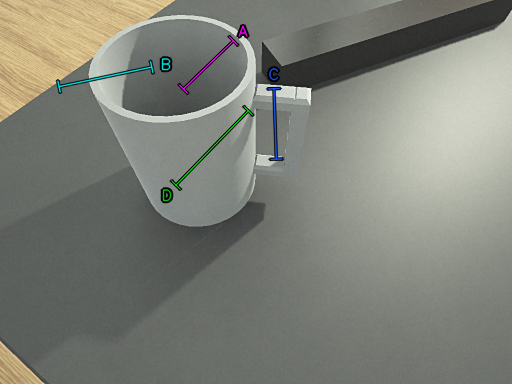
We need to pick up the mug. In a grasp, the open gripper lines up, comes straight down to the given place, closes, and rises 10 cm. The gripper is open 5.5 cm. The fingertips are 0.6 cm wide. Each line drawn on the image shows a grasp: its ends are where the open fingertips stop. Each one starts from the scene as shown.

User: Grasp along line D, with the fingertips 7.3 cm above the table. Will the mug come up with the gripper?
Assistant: No.

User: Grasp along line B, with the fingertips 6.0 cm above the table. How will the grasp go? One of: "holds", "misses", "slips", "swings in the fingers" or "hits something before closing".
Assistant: misses
